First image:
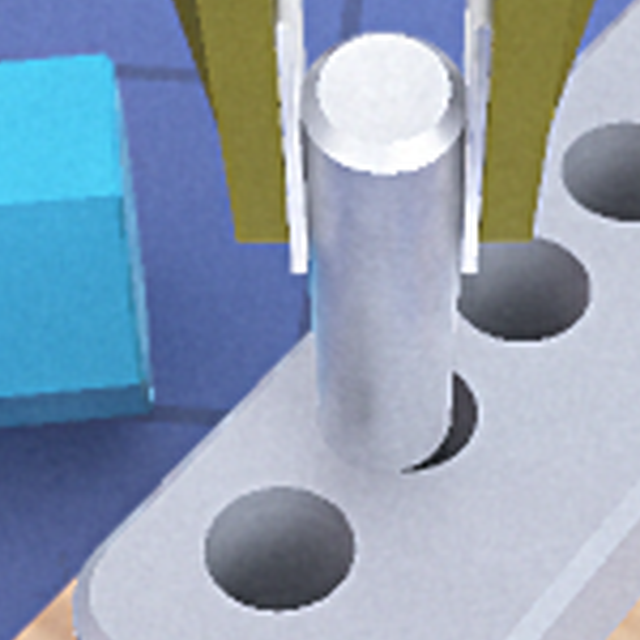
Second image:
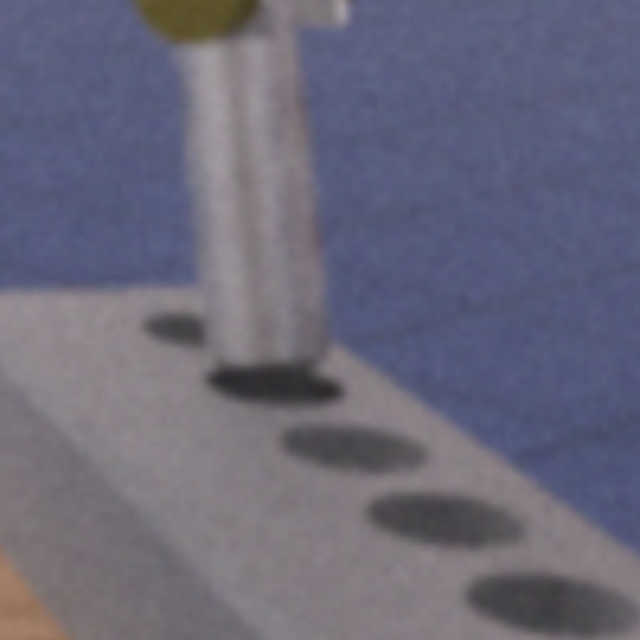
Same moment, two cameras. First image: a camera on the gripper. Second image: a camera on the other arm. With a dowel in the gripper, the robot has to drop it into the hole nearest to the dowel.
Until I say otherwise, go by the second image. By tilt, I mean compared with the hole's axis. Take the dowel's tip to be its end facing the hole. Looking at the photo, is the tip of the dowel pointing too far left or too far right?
It's pointing too far right.
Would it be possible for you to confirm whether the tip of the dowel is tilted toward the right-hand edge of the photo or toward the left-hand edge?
It is tilted toward the right-hand edge.
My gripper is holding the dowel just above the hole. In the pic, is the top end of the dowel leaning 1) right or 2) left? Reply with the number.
2
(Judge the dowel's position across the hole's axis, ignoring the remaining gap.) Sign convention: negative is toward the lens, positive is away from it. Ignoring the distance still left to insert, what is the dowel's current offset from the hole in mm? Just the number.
2.1
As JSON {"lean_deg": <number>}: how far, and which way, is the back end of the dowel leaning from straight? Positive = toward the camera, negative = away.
{"lean_deg": -5}
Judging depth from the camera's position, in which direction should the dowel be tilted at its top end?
Toward the camera's position
